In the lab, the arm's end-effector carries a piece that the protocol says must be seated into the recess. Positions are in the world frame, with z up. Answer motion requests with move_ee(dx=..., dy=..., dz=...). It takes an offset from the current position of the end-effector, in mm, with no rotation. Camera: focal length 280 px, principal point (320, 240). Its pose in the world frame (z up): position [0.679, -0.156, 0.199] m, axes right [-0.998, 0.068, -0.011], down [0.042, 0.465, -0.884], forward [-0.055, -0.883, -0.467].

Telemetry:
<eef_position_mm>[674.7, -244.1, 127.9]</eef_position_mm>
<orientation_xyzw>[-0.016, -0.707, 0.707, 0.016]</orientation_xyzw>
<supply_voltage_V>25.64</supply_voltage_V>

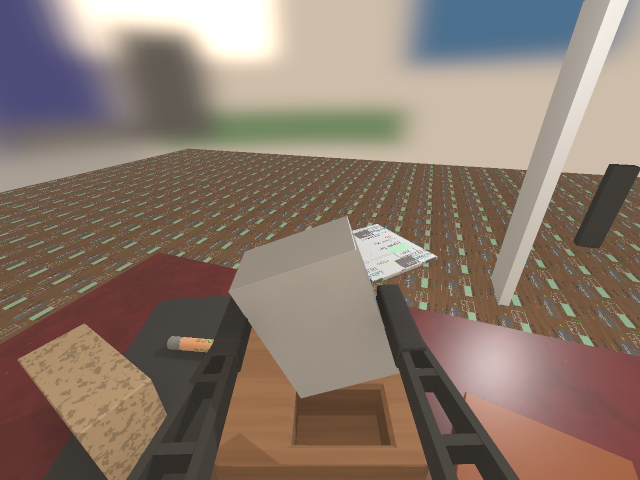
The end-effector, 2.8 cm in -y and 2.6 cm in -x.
move_ee(dx=-26.0, dy=-28.0, dz=0.0)
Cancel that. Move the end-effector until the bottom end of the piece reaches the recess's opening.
move_ee(dx=3.0, dy=4.2, dz=-31.6)
